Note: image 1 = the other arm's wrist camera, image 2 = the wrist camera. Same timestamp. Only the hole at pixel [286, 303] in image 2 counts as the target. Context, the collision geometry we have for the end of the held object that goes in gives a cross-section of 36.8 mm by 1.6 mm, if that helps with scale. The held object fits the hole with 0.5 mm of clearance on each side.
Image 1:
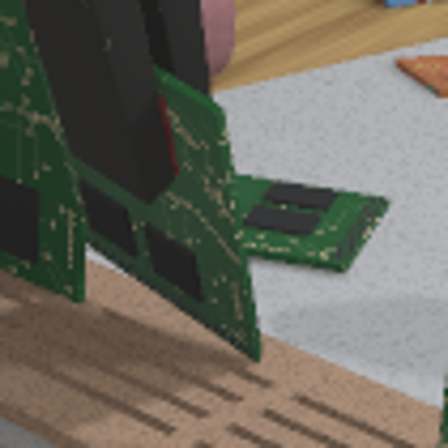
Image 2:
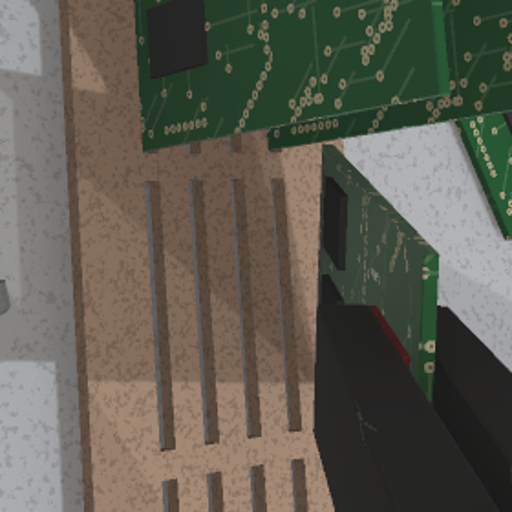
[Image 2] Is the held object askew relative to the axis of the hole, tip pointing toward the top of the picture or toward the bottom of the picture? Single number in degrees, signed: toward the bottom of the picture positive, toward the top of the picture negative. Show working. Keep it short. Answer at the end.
Tip at (323, 265)
10 mm back along its center line: (334, 283)
If it were straight, that would be at (368, 263)
The difference has a component of 19.4 px toward the bottom of the picture
At about 7.1 px/mm, that's 19.4 / 7.1 = 2.7 mm
Its back end leans asin(2.7 / 10) = 16° that way, so its tip points toward the top of the picture
Answer: -16

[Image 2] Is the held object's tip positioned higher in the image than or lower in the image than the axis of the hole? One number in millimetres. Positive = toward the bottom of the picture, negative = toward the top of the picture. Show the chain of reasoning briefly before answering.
Tip at (323, 265), hole at (286, 303)
Gap along the axis ≈ 5.0 mm
Pushed straight in, it lands at (302, 265)
Its miss has a component of 37.1 px toward the top of the picture
Scale that way ≈ 6.66 px/mm
Offset = 37.1 / 6.66 = 5.6 mm
Answer: -5.6

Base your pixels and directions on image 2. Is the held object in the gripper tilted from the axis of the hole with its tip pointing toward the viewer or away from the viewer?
Away

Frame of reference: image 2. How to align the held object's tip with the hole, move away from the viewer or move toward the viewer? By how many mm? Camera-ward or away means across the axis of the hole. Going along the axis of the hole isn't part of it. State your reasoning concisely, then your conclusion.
Image 2: tip at (323, 265), hole at (286, 303)
Image 1: tip at (174, 301), hole at (182, 346)
Let g be the gap along the axis, d the offset away from image 2's camera, and s the offset downward in image 2
s ≈ -5.6 mm
In image 2 it looks 5.6 mm out along the axis: 0.61 g + 0.79 d + 0.02 s = 5.6
In image 1 it looks 7.2 mm out along the axis: 0.9 g + 0.32 d - 0.3 s = 7.2
Solving: g = 4.9 mm, d = 3.4 mm
Answer: Toward, 3.4 mm

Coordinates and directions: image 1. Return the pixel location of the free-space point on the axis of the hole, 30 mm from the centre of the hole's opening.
(192, 173)

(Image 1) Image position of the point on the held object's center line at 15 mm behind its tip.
(163, 251)

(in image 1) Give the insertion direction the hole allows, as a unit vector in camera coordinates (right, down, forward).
[-0.03, 0.91, 0.42]

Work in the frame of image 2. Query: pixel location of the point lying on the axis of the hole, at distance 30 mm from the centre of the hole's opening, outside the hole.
(427, 304)

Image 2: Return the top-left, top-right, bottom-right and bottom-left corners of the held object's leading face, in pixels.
(321, 143), (332, 143), (324, 383), (314, 383)

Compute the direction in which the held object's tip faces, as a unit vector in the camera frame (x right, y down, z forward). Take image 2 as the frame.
[0.01, -0.12, 0.99]

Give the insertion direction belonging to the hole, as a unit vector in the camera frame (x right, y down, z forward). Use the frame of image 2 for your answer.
[-0.50, 0.14, 0.85]

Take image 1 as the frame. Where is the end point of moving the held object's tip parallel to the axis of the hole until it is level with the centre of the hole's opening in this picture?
(173, 329)

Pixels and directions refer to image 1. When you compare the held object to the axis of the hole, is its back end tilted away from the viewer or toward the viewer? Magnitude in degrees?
Toward, 33 degrees

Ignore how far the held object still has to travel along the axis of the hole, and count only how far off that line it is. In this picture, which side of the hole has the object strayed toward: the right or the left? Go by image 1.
It has strayed toward the left.

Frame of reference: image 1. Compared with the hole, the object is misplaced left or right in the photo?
Left
